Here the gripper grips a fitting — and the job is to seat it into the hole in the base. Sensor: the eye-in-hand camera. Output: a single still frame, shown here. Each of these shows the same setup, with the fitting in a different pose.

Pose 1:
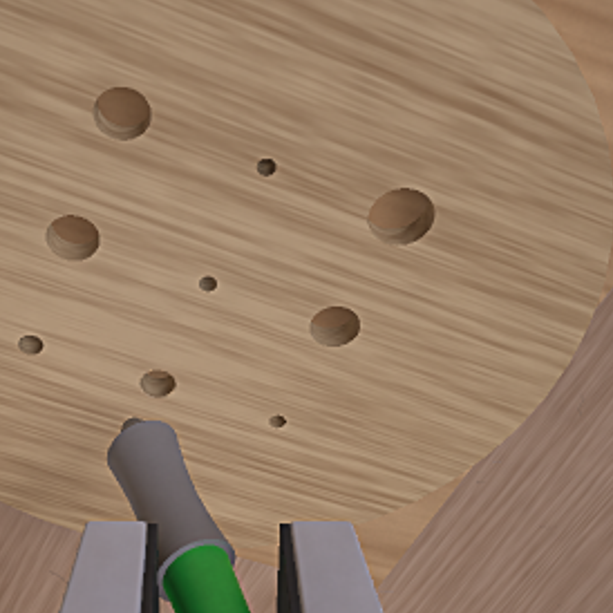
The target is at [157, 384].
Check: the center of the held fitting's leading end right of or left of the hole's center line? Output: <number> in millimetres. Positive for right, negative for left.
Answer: -4
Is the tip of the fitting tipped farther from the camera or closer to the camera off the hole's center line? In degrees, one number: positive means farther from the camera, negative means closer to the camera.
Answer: +3.0
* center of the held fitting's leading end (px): [132, 425]
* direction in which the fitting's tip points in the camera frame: [-0.36, -0.43, 0.83]

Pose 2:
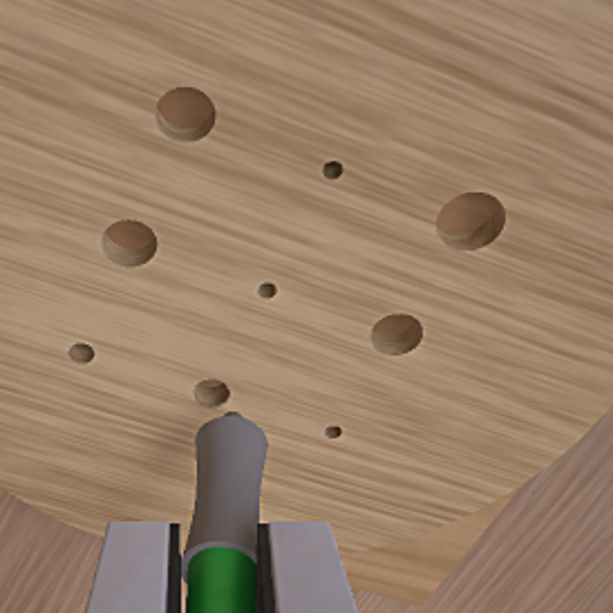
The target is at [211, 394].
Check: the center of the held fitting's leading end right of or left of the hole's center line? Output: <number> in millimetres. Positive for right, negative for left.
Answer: +4
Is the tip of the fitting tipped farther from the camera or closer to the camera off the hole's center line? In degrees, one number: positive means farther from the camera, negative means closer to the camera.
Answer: +1.8
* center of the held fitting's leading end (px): [233, 419]
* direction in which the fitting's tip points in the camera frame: [0.08, -0.45, 0.89]

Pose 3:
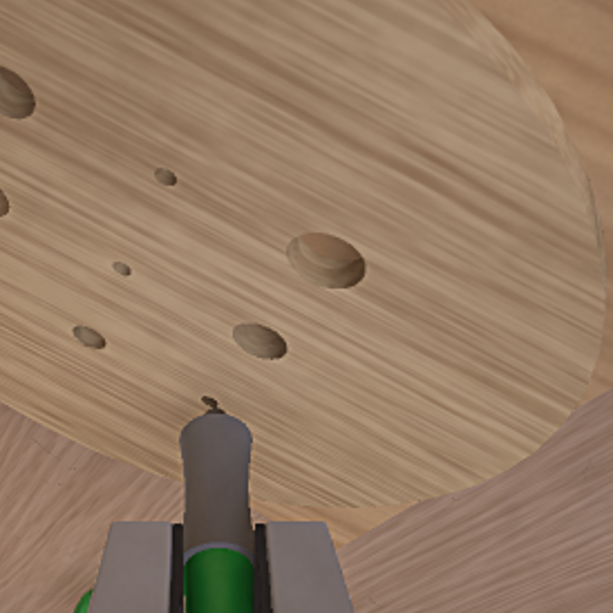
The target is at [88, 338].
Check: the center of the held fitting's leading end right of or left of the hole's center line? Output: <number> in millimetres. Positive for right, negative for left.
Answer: +26
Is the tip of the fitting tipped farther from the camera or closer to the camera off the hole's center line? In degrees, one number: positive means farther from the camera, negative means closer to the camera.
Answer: +22.3
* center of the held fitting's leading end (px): [215, 415]
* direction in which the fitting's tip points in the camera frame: [0.00, -0.48, 0.88]

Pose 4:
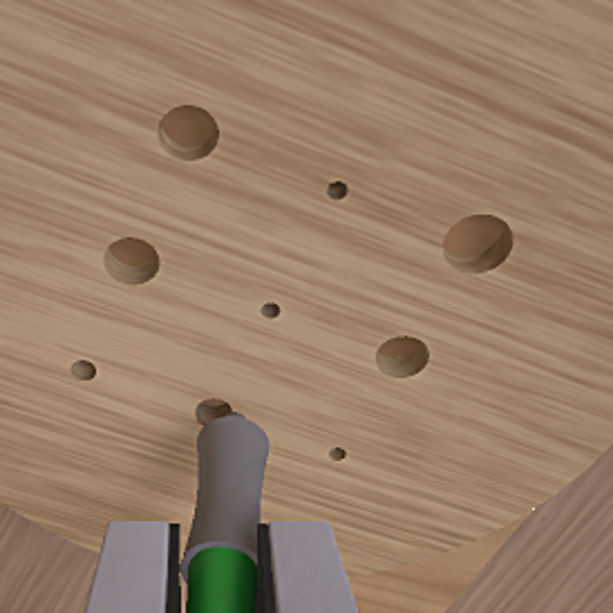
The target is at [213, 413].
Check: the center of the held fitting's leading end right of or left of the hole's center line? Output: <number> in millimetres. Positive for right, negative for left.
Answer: +4
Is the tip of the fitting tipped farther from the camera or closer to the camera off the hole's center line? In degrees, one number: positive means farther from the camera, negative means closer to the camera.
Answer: +1.3
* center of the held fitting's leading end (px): [235, 420]
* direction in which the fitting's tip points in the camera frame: [0.09, -0.45, 0.89]

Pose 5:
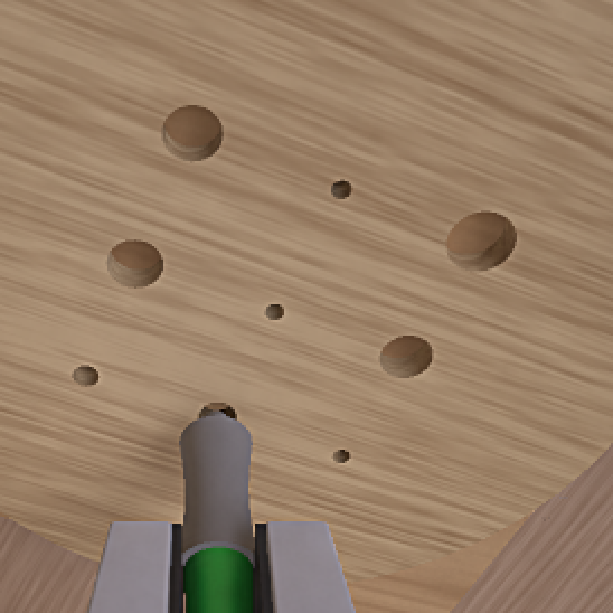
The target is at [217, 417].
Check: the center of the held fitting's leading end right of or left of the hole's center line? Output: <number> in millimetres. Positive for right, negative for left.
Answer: 0
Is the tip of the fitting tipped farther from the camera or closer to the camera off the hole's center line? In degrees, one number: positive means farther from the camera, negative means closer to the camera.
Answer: 0.0
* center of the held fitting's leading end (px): [215, 418]
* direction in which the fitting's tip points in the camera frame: [0.00, -0.46, 0.89]

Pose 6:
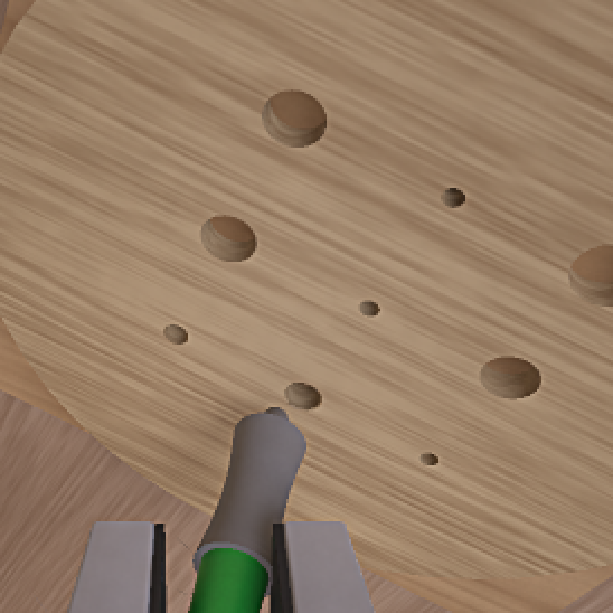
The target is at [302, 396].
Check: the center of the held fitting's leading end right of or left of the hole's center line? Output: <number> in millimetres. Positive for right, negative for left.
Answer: -4
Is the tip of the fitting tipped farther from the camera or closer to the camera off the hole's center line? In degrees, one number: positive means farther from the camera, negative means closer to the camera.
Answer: +3.3
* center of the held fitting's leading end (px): [276, 414]
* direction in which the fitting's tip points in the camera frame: [0.27, -0.49, 0.83]

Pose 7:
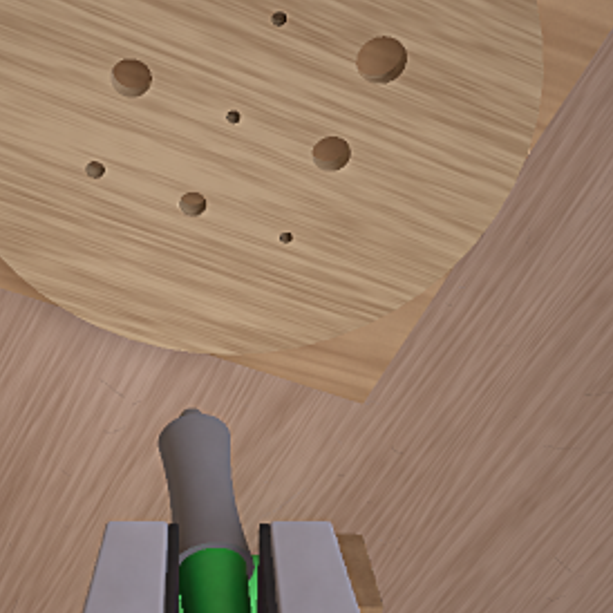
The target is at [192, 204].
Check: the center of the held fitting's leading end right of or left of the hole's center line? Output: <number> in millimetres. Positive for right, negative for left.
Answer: 0
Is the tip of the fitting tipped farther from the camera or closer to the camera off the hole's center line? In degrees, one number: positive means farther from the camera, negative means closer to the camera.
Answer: +0.1
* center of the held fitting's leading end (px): [190, 415]
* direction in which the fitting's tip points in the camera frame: [-0.11, -0.48, 0.87]
